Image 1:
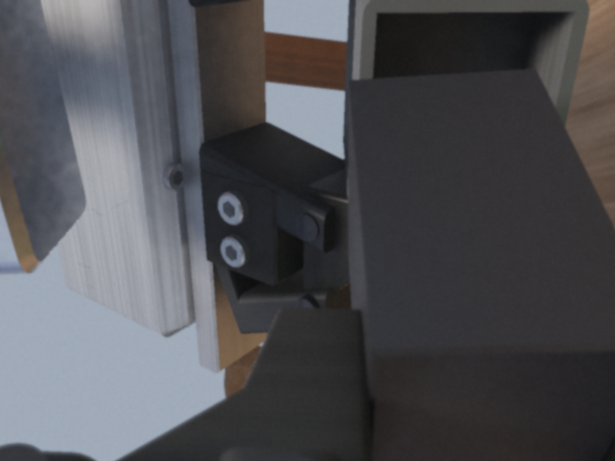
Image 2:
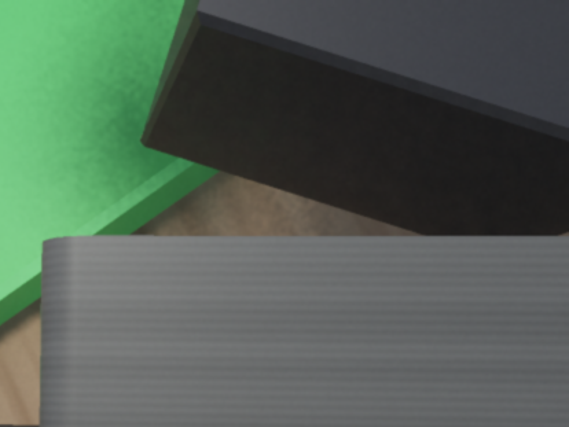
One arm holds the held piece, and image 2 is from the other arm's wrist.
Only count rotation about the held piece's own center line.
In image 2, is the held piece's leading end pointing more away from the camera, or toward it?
Toward
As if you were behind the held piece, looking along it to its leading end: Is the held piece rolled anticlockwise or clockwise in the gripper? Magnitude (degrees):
3.0° anticlockwise
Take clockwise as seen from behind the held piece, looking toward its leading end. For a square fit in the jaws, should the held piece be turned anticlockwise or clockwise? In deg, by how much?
3.0° clockwise
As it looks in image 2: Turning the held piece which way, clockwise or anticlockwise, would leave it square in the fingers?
Anticlockwise
